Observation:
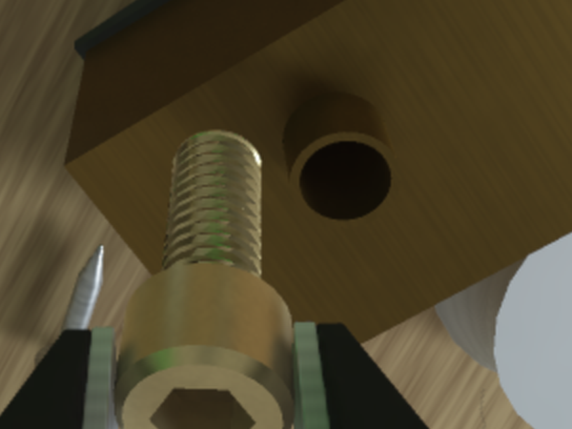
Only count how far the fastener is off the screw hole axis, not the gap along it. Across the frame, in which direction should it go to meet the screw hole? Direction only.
right
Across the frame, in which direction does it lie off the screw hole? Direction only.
left
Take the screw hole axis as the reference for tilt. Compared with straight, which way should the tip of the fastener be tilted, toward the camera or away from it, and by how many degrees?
Away from the camera, 7°
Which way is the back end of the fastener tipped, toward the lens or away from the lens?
Away from the lens
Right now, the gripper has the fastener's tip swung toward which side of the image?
Right
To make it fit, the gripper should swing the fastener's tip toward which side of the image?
Left
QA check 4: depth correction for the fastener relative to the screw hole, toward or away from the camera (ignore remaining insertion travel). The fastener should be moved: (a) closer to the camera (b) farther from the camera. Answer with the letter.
b
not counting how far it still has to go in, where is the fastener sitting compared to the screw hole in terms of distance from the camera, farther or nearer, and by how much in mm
nearer, 11 mm
